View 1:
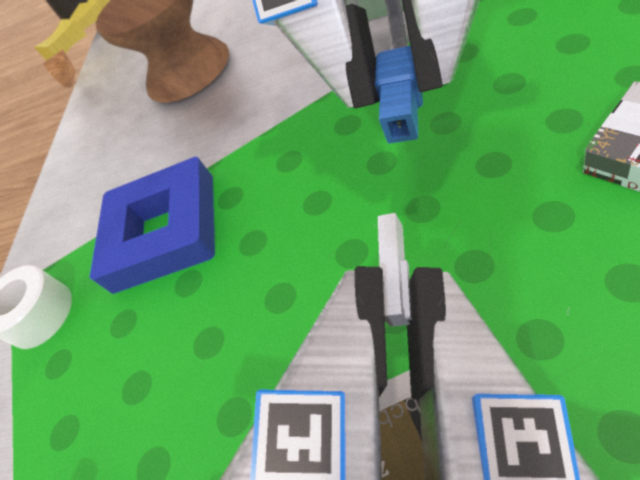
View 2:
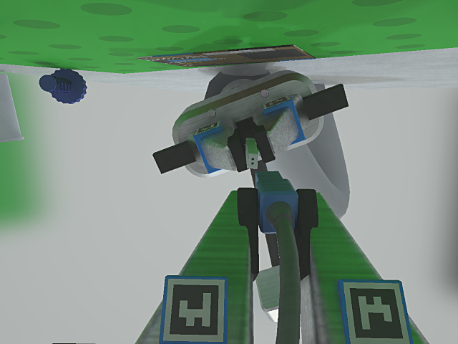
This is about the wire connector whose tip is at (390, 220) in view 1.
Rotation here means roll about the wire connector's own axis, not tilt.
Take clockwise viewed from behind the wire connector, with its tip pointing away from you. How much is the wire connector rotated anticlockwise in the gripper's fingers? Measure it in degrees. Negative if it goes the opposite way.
23
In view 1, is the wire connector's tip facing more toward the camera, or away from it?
away
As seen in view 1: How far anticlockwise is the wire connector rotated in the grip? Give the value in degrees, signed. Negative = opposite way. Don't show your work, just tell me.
23
